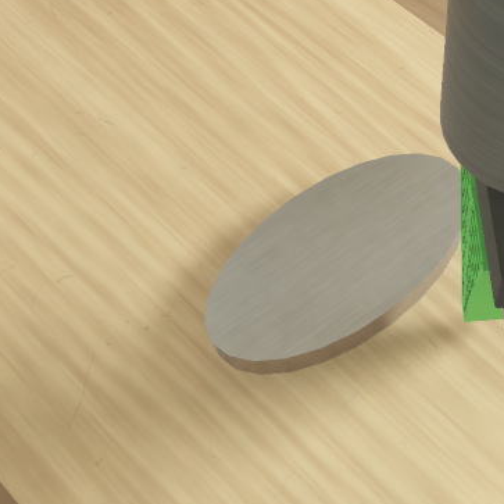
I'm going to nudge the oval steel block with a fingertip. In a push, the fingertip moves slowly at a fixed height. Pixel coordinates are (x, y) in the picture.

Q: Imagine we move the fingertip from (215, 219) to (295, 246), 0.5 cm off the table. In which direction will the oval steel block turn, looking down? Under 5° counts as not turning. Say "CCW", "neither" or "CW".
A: neither

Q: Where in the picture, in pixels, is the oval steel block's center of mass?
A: (342, 259)

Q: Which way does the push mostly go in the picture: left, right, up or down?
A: right
